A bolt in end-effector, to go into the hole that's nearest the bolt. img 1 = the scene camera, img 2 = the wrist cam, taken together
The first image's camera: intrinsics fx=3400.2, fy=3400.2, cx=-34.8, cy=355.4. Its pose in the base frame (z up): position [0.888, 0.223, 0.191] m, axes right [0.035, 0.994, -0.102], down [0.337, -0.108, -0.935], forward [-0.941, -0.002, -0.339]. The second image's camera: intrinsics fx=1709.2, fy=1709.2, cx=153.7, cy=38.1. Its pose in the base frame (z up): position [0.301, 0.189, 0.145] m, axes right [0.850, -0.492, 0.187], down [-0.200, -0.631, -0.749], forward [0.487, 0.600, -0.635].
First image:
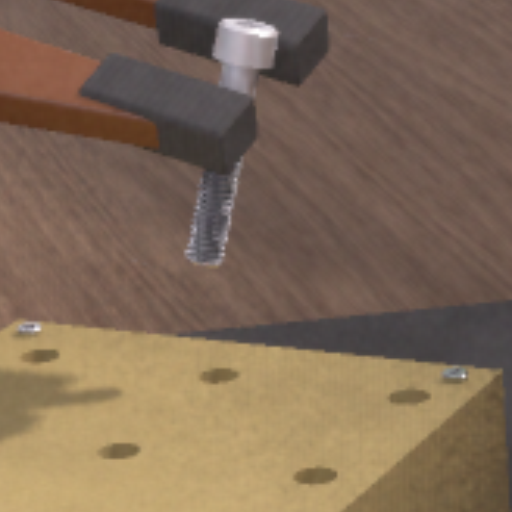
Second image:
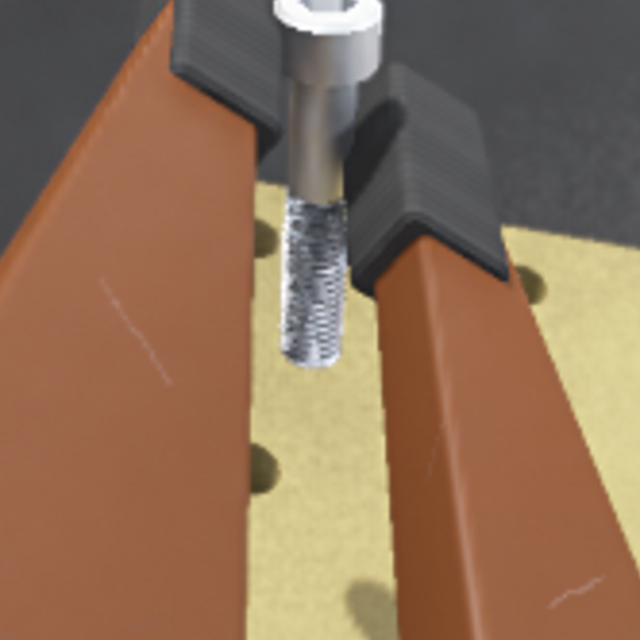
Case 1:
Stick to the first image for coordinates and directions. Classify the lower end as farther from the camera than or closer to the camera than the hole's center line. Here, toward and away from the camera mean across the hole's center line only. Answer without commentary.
Closer

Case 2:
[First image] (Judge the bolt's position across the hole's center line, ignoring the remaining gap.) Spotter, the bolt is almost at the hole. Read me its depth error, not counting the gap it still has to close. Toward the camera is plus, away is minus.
+1.2 mm

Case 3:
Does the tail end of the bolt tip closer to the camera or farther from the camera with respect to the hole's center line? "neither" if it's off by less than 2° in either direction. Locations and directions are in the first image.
Farther

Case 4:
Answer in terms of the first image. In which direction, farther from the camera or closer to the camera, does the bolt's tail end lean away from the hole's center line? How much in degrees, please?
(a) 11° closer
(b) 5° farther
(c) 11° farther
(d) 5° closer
b

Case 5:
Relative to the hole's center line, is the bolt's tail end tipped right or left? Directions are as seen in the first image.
Right

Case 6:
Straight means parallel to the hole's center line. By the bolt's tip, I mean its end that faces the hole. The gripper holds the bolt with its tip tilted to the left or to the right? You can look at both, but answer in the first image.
The tip is tilted to the left.
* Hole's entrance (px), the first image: (218, 375)
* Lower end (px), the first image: (203, 261)
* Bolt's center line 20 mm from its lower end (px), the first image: (227, 137)
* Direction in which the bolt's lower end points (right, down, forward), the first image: [-0.17, 0.95, 0.27]
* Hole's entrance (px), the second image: (249, 467)
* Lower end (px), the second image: (310, 350)
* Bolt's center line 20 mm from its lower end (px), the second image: (319, 175)
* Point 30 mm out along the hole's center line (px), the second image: (322, 275)
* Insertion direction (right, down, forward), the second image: [-0.19, 0.75, 0.64]
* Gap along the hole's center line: 19.6 mm
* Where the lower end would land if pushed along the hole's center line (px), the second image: (263, 471)
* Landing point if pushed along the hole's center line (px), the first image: (213, 379)

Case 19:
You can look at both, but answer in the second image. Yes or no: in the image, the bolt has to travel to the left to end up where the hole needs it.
Yes
